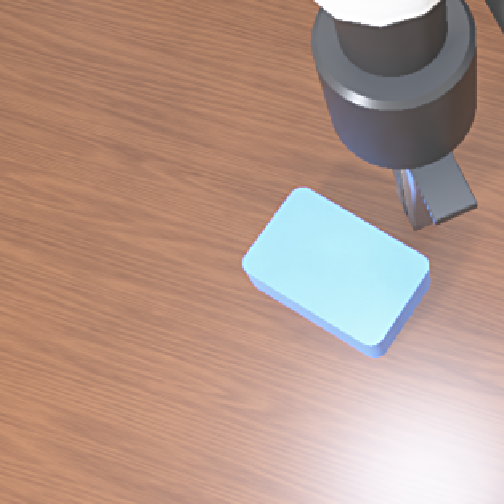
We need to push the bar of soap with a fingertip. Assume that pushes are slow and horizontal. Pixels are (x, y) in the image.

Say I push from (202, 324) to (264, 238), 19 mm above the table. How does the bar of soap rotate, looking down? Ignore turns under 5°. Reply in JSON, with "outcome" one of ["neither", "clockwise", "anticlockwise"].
{"outcome": "clockwise"}
